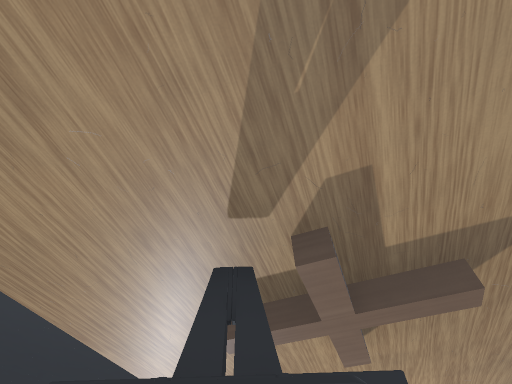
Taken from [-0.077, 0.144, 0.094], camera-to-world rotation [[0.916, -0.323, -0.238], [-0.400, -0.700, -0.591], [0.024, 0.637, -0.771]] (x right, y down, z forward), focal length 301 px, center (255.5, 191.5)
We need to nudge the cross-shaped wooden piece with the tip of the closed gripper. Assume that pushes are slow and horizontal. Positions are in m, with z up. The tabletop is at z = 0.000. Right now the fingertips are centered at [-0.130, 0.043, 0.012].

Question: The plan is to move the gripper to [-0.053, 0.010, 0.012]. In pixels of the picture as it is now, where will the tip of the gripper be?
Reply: [418, 264]

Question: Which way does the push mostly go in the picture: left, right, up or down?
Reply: right

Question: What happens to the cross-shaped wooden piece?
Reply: It slides, and turns clockwise by about 45° (seen from above).
